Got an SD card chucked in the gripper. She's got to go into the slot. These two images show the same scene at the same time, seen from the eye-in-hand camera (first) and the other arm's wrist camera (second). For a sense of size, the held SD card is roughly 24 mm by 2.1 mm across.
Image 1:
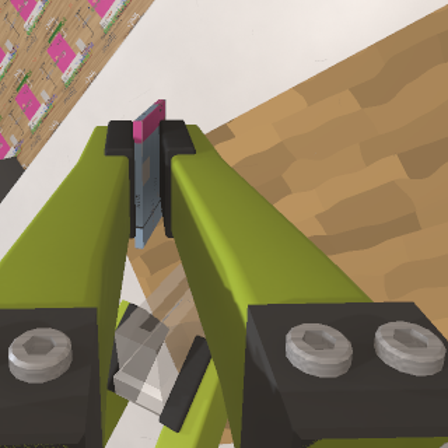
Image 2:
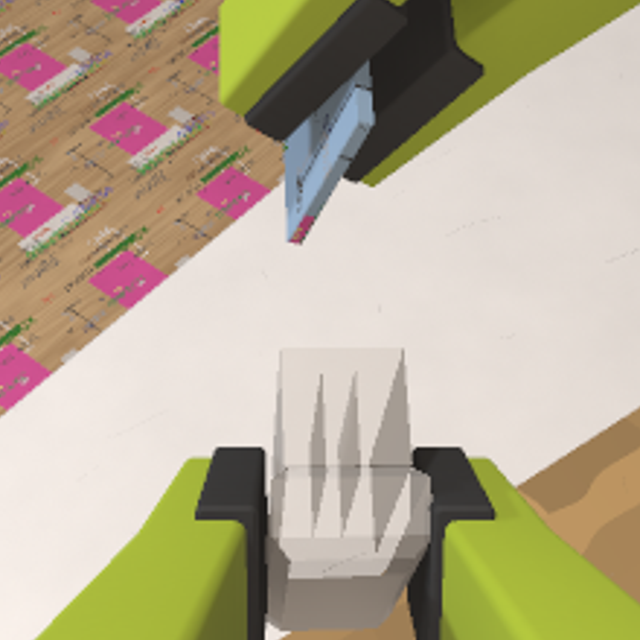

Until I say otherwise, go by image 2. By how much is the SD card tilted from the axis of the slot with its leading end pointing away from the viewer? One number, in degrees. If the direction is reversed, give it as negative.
-8

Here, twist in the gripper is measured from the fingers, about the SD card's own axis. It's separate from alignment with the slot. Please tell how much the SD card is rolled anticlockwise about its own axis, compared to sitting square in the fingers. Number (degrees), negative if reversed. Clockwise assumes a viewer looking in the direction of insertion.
-17

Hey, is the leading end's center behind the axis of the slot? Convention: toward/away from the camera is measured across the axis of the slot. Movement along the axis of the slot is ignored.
No

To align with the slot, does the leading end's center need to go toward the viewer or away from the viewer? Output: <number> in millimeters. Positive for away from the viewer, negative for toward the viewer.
5.7

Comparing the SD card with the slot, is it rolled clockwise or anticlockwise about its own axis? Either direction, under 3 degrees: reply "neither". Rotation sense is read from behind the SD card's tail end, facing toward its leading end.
Anticlockwise
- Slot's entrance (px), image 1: (169, 302)
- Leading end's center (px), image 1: (151, 227)
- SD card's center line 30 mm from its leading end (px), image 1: (150, 117)
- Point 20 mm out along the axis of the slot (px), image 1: (164, 244)
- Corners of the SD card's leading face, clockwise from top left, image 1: (158, 209), (165, 210), (143, 249), (134, 248)
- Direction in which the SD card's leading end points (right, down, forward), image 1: [0.02, 0.96, 0.29]
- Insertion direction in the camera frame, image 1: [0.10, 0.92, 0.38]
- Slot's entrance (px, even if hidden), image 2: (330, 411)
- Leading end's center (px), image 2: (327, 187)
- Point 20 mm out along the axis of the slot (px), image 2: (323, 270)
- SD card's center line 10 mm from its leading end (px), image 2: (324, 129)
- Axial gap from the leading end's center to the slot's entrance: 28.7 mm
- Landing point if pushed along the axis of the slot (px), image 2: (338, 392)
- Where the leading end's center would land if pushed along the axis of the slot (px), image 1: (160, 314)
